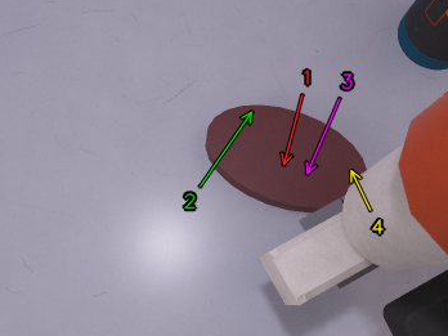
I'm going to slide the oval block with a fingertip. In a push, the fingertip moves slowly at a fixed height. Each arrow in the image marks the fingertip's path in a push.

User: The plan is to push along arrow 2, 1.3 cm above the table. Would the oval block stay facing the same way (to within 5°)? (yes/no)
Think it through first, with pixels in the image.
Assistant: The push goes from (200, 186) to (251, 112).
In the image, it goes mostly up.
The center of mass is at (283, 158).
The push's line passes left of the center of mass.
Pushing up, left of the center of mass, turns it clockwise.
Answer: no
